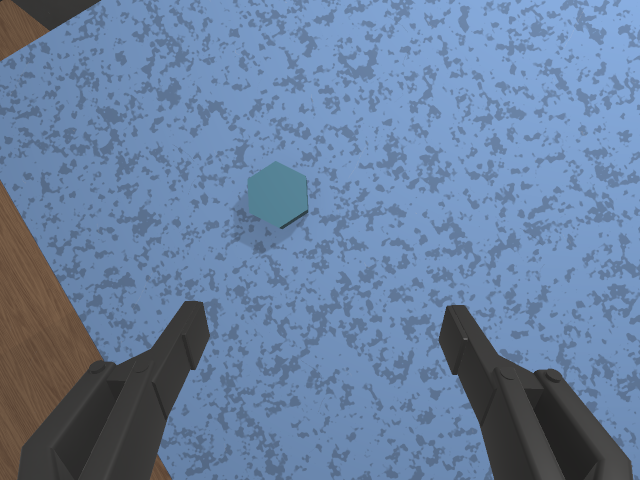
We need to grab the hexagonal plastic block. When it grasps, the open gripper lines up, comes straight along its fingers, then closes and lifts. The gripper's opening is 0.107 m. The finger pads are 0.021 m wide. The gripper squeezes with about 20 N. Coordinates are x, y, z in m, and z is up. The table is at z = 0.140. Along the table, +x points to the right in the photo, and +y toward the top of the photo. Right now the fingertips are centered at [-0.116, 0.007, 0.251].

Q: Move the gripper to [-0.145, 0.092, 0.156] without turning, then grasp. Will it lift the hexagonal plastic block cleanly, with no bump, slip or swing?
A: Yes.

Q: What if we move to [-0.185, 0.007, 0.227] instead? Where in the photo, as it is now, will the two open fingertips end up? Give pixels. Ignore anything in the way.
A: [93, 309] and [293, 312]

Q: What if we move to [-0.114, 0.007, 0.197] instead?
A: [241, 300] and [413, 303]

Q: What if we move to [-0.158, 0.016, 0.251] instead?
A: [117, 298] and [349, 301]

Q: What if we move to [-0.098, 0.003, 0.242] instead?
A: [250, 322] and [472, 326]

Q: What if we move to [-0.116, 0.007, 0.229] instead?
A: [222, 310] and [426, 313]

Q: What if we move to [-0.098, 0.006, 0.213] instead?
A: [260, 306] and [448, 309]

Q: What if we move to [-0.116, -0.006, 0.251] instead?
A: [206, 347] and [442, 351]

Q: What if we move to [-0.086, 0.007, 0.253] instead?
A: [271, 320] and [511, 324]
